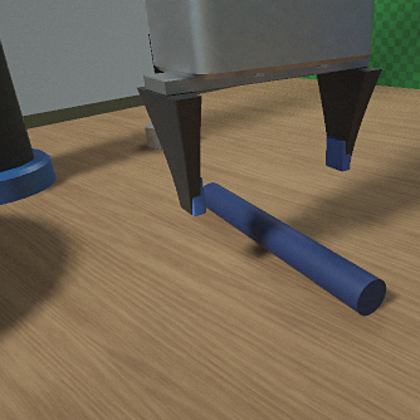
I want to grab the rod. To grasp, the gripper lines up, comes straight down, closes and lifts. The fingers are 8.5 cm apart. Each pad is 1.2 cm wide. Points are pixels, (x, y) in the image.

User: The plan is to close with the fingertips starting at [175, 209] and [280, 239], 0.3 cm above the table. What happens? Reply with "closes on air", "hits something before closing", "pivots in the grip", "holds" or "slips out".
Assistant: hits something before closing
